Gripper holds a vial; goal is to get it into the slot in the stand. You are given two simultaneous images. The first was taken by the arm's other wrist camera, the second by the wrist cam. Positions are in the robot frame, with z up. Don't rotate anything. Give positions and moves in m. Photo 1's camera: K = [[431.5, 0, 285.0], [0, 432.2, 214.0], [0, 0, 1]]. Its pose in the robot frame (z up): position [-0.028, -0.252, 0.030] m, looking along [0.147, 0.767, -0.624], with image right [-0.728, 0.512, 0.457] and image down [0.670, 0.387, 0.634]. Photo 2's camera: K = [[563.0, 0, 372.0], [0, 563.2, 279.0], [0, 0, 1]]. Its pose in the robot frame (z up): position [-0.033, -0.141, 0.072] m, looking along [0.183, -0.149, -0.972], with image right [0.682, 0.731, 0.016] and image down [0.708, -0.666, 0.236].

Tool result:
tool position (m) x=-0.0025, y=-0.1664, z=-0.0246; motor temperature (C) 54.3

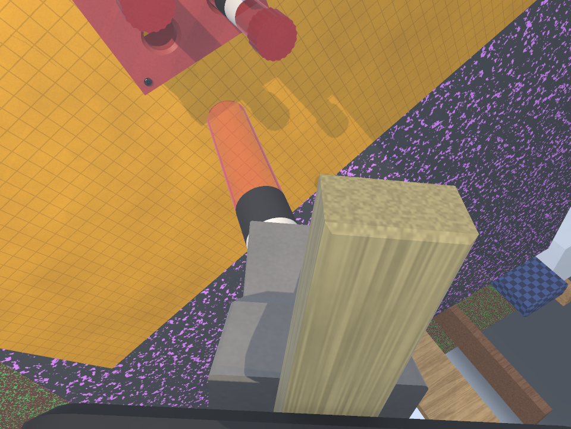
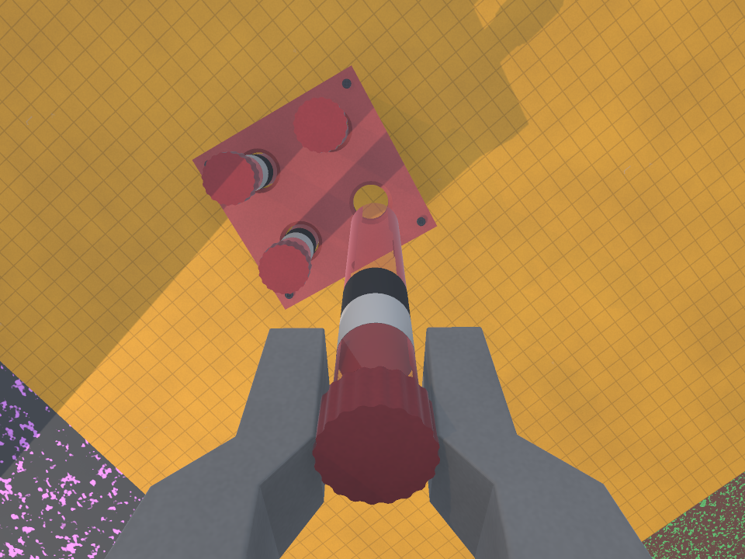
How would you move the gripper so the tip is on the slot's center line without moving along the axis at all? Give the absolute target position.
x=-0.0014, y=-0.1675, z=-0.0246
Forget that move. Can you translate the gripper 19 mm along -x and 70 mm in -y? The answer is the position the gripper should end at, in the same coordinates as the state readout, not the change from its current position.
x=-0.0215, y=-0.2364, z=-0.0246
